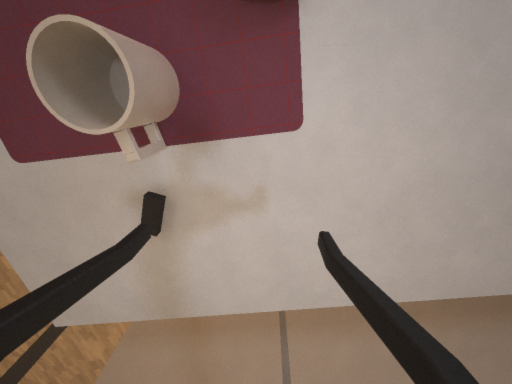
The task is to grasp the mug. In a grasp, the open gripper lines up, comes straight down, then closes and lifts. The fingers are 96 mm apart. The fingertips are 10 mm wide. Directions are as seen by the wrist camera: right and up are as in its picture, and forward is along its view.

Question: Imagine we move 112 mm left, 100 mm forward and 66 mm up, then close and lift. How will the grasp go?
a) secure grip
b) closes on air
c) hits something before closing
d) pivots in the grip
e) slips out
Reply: a

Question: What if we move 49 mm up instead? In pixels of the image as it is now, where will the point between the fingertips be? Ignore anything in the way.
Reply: [232, 149]

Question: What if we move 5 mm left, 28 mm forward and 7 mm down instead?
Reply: [230, 236]

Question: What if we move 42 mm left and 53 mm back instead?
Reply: [90, 265]

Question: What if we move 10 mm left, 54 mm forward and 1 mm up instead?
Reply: [227, 221]
